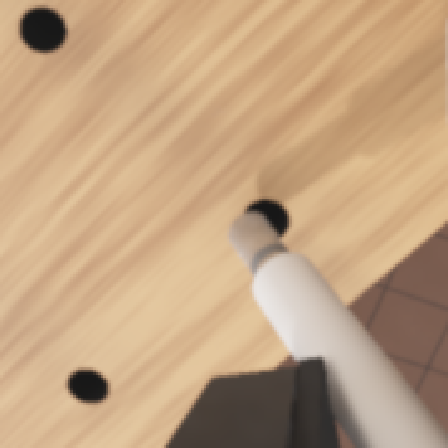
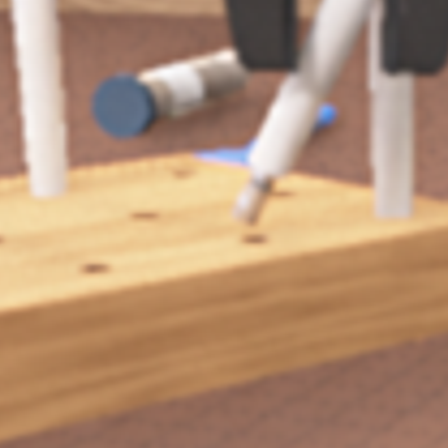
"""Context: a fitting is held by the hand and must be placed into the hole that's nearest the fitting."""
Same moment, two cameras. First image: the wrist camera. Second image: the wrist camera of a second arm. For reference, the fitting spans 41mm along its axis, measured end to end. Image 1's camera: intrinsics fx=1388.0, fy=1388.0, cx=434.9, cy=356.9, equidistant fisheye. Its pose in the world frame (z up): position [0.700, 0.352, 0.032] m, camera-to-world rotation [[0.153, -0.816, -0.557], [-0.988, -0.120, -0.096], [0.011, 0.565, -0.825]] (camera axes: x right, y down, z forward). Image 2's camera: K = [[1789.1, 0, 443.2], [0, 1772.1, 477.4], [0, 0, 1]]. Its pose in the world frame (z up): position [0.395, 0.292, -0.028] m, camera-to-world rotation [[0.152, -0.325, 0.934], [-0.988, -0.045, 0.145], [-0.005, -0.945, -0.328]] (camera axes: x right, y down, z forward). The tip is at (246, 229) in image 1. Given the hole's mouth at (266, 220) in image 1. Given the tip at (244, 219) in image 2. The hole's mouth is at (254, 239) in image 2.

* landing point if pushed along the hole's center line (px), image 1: (250, 214)
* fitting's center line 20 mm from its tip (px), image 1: (341, 360)

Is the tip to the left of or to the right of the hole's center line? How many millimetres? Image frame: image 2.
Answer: 1.4 mm left
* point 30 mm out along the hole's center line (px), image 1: (229, 419)
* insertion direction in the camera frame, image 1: [-0.01, -0.56, 0.83]
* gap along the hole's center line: 2.8 mm

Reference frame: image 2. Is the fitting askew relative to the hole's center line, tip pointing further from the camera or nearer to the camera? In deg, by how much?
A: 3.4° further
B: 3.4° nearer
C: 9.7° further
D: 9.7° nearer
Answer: C

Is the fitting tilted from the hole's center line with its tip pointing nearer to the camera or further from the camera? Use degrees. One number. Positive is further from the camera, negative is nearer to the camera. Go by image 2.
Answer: 9.7
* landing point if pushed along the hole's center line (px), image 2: (244, 238)

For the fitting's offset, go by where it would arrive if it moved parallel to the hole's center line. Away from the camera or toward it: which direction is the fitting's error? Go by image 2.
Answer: Away from the camera.

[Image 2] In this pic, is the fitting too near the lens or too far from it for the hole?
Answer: Too far
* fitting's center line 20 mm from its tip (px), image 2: (304, 95)

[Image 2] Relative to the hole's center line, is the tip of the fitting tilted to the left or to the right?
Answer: left

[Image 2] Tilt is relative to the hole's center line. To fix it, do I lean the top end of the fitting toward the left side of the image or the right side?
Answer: Left side

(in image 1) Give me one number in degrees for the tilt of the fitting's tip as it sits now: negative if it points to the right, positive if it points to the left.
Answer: +28.1°

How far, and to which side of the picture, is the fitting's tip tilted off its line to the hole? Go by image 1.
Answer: 28.1° to the left
